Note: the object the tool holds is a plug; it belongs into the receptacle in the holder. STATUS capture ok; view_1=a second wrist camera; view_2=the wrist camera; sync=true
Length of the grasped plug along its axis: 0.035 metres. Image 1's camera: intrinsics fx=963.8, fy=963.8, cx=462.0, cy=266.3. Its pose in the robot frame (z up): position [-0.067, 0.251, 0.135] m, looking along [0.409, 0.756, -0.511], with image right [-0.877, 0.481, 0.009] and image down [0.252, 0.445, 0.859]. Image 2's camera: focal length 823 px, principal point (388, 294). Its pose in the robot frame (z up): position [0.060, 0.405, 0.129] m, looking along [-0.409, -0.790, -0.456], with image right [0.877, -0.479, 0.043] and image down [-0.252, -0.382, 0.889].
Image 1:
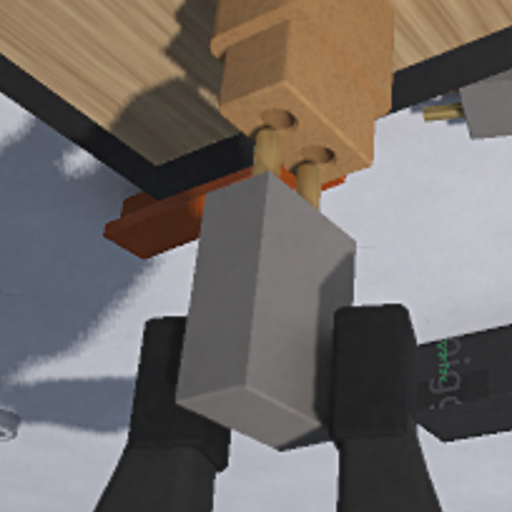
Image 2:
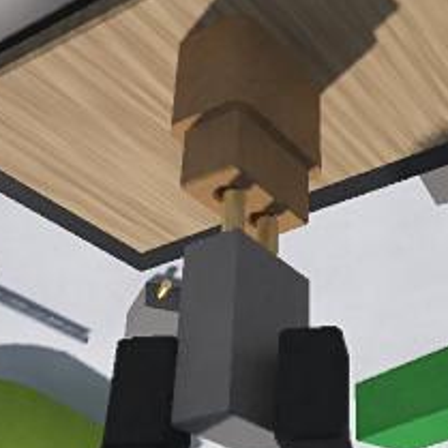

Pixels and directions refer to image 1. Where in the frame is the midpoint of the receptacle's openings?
(298, 140)
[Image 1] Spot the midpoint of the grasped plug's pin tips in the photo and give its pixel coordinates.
(290, 154)
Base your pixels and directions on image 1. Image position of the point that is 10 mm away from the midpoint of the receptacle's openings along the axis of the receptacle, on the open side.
(291, 208)
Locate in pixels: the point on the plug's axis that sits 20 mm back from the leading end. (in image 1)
(276, 298)
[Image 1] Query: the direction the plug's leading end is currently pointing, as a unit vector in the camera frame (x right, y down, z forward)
[-0.01, -0.87, 0.50]
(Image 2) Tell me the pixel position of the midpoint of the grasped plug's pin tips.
(252, 208)
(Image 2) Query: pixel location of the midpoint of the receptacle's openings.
(246, 207)
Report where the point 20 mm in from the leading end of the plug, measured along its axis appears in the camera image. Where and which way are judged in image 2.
(246, 332)
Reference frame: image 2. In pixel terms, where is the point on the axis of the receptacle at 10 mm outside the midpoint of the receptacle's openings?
(244, 266)
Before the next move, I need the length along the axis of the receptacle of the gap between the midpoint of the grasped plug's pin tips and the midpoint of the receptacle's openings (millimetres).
1.1
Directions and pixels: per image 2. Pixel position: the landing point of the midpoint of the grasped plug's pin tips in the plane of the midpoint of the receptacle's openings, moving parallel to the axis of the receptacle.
(252, 202)
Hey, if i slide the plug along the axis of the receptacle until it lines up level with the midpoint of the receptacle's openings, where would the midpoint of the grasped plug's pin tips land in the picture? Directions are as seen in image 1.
(291, 147)
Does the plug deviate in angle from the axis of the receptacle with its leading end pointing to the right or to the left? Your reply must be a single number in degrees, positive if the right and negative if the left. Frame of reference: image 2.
+0.2
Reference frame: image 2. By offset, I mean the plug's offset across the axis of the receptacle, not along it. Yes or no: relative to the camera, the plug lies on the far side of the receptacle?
No
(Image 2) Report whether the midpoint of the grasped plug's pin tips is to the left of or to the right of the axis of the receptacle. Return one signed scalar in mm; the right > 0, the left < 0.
+0.8
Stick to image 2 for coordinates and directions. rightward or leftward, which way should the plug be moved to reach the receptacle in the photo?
leftward
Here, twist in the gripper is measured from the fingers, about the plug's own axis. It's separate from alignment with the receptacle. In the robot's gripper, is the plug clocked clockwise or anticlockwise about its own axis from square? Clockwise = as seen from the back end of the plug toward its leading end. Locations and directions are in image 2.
anticlockwise
